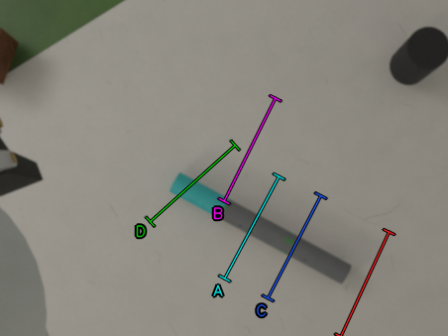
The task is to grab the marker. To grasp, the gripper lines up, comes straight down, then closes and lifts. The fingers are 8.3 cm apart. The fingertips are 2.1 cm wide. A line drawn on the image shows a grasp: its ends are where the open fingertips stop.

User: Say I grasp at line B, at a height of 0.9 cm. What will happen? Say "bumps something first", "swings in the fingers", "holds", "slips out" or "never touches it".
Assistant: bumps something first
